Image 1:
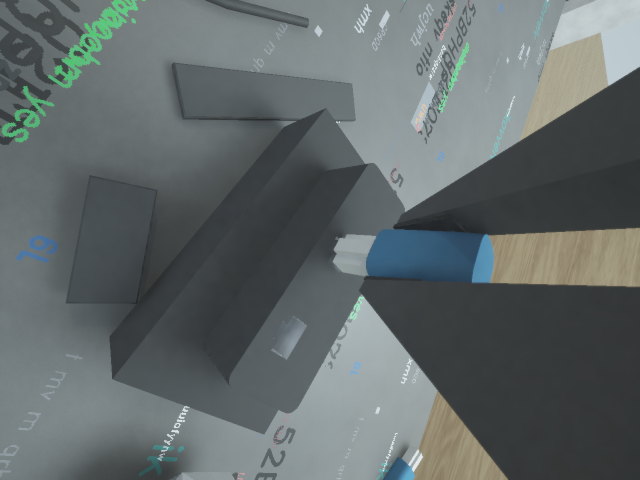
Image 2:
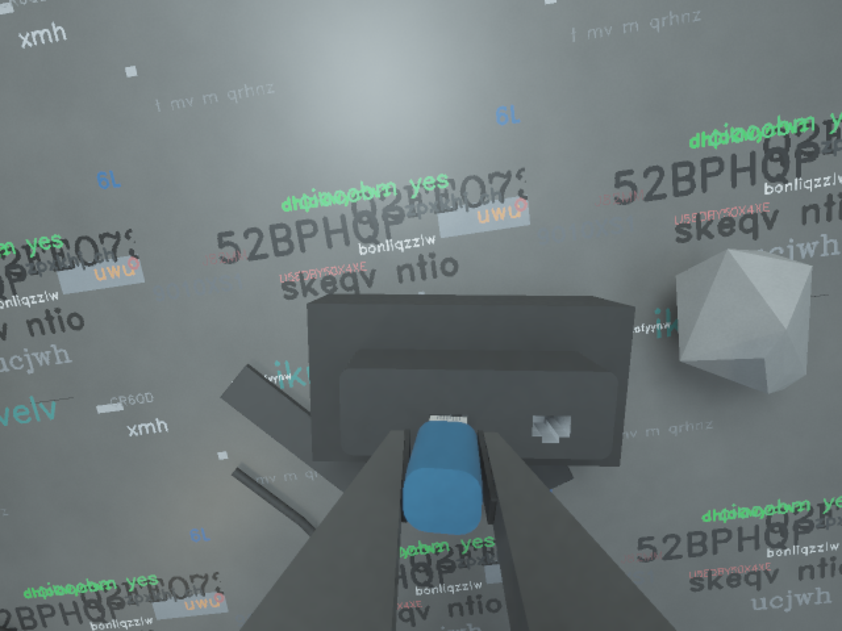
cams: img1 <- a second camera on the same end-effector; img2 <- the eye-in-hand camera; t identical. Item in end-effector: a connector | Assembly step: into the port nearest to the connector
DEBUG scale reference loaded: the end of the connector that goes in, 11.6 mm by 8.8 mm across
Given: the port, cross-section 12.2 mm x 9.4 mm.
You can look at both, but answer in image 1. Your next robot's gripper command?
Swing the connector's rear end 3° toward the bottom of the picture and 8° to the near side, pivoting on its leading end. Then push it straight in.
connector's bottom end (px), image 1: (344, 253)
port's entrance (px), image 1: (342, 252)
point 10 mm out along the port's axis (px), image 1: (362, 256)
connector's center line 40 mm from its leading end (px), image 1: (467, 268)
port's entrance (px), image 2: (448, 424)
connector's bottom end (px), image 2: (448, 426)
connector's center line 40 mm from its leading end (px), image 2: (442, 492)
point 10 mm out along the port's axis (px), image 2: (450, 439)
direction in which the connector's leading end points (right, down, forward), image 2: [0.12, -0.06, 0.99]
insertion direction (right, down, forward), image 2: [0.02, -0.15, 0.99]
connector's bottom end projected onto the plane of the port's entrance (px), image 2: (448, 424)
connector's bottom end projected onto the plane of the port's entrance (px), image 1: (342, 252)
